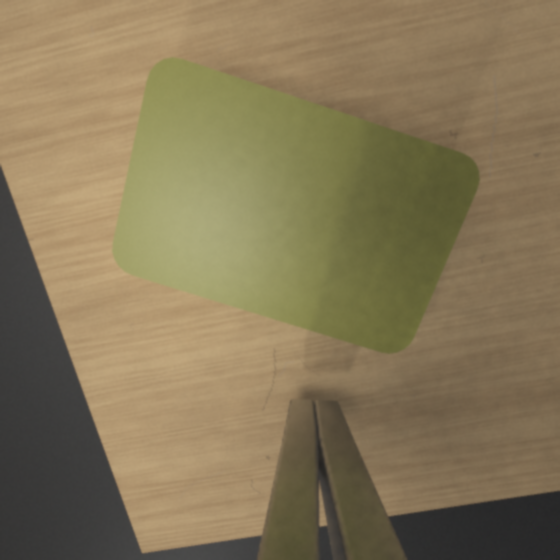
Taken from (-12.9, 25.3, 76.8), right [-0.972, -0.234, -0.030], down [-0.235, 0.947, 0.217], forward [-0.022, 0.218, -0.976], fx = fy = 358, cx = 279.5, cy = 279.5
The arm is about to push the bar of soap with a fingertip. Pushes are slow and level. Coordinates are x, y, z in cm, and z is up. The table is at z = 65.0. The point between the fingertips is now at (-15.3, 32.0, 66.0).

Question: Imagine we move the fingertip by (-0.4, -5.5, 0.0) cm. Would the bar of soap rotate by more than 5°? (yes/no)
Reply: yes

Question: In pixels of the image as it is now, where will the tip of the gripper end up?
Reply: (372, 262)

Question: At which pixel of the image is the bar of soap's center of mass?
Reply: (289, 215)
